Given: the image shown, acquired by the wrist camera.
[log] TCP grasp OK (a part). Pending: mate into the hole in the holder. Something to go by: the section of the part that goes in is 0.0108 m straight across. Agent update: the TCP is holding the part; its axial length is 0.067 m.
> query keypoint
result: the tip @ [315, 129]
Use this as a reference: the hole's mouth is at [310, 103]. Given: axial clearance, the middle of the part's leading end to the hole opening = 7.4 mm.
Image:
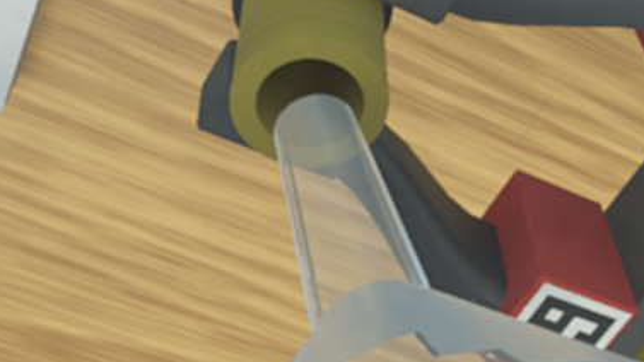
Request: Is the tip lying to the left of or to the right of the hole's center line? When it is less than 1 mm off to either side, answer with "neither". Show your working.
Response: Tip at [315, 129], hole at [310, 103]
Gap along the axis ≈ 7.4 mm
Pushed straight in, it lands at [316, 90]
Its miss has a component of 5.3 px right
Scale that way ≈ 9.09 px/mm
Offset = 5.3 / 9.09 = 0.6 mm
=> neither
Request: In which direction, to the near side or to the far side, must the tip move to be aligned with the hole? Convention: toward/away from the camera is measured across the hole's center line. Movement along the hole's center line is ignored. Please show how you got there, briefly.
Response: Tip at [315, 129], hole at [310, 103]
Gap along the axis ≈ 7.4 mm
Pushed straight in, it lands at [316, 90]
Its miss has a component of 13.1 px to the near side
Scale that way ≈ 7.46 px/mm
Offset = 13.1 / 7.46 = 1.8 mm
=> far side
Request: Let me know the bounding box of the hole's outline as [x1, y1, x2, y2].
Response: [255, 58, 364, 147]
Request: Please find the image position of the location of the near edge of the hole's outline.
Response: [311, 58]
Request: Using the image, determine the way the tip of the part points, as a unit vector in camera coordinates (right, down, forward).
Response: [-0.33, -0.49, 0.81]
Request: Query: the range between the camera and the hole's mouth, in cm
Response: 13.0 cm
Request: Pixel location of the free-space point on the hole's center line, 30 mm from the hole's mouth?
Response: [304, 290]
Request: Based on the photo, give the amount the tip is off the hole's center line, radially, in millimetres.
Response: 1.9 mm
